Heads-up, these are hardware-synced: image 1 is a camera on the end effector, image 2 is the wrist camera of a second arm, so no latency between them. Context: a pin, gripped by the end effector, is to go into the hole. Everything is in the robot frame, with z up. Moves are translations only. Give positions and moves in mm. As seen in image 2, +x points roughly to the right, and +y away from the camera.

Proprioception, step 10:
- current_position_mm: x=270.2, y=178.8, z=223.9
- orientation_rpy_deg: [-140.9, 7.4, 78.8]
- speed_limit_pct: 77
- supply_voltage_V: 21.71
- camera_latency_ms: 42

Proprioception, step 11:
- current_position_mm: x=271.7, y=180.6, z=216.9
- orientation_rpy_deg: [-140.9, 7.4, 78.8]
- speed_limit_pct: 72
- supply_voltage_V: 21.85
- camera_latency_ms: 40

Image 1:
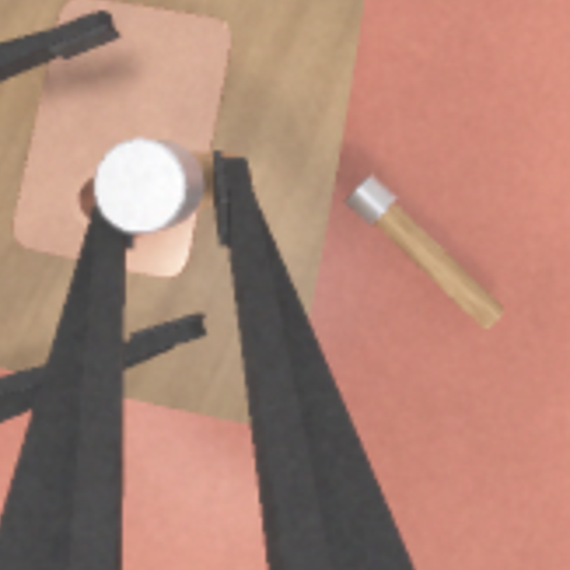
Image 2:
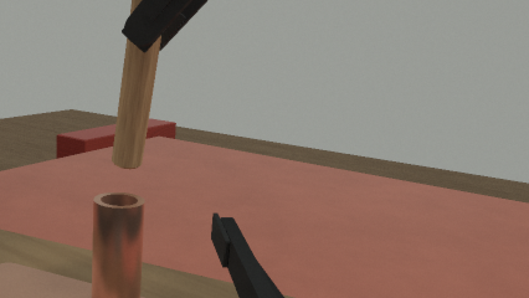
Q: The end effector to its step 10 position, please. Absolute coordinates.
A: x=270.2, y=178.8, z=223.9

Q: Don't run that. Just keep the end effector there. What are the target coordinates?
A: x=271.7, y=180.6, z=216.9

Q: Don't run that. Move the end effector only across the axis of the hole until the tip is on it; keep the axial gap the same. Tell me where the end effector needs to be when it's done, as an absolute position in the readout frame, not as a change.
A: x=269.5, y=152.9, z=216.9
